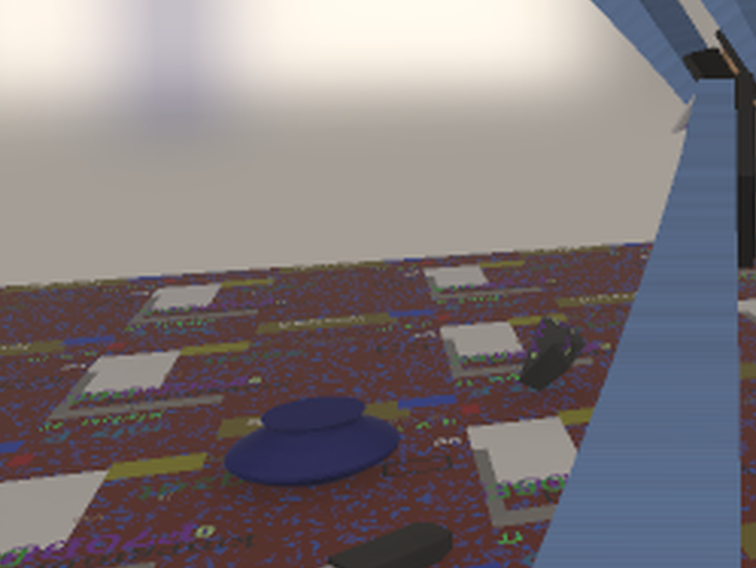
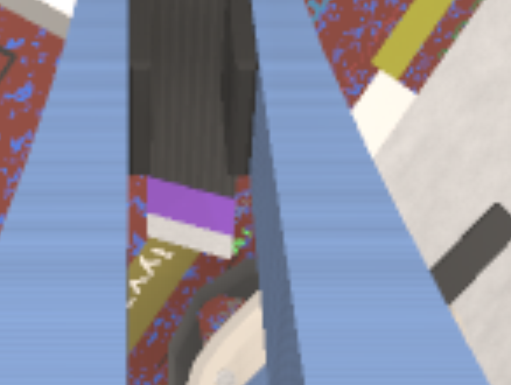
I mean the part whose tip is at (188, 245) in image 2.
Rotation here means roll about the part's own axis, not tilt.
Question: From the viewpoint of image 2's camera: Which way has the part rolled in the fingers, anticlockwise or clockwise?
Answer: clockwise
